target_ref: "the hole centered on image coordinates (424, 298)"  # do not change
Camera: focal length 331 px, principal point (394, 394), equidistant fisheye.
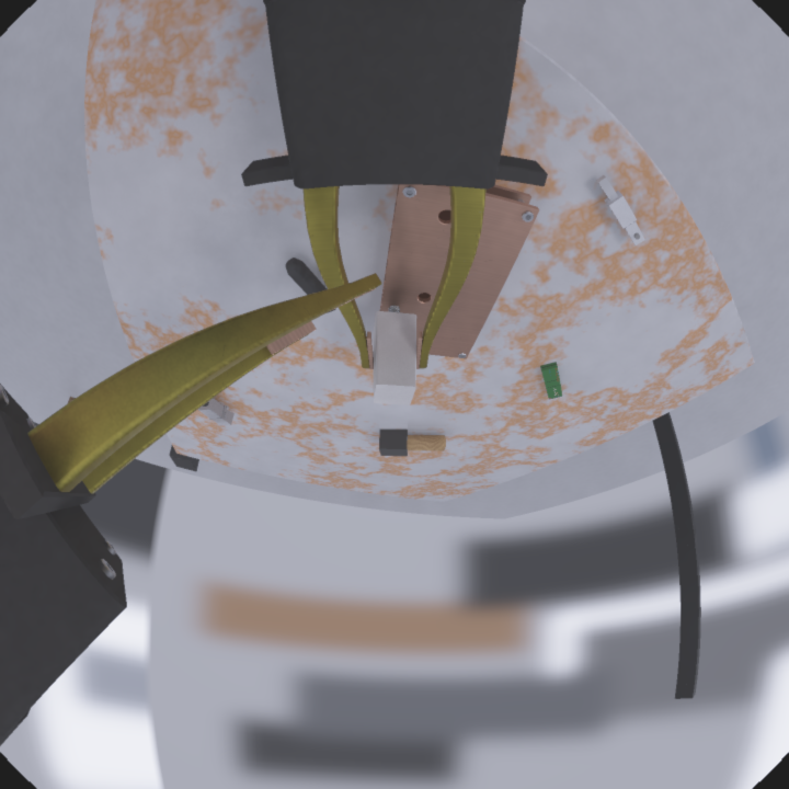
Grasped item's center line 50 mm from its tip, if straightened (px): (391, 369)
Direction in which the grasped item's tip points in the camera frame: [0.00, -0.87, 0.49]
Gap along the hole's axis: 1.3 mm
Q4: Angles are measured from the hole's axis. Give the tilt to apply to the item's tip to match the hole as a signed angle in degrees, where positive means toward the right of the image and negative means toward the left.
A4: +2°
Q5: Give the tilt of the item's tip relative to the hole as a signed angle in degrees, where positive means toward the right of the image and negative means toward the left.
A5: -2°
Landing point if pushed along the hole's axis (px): (394, 307)
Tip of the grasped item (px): (394, 309)
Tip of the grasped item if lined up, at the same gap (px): (424, 299)
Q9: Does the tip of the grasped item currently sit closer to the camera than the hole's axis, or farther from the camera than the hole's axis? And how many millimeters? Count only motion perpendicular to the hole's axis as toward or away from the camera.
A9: Farther, 9.5 mm
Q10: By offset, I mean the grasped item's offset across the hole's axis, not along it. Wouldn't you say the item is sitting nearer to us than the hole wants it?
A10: No
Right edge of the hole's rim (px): (431, 298)
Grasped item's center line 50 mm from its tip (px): (394, 369)
